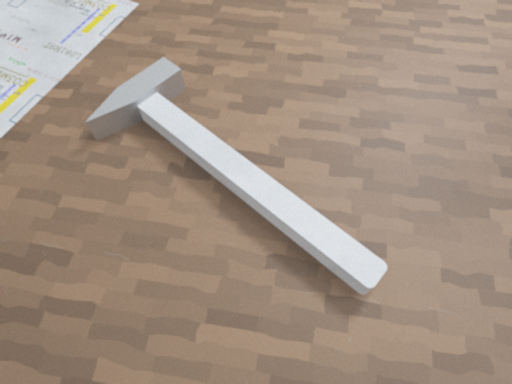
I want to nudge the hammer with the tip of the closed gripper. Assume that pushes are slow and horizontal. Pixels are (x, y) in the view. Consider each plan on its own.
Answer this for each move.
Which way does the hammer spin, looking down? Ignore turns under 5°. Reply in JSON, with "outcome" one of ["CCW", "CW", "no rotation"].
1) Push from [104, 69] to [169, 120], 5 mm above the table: {"outcome": "no rotation"}
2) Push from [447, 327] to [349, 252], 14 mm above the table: {"outcome": "no rotation"}
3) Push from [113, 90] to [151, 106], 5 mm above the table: {"outcome": "no rotation"}
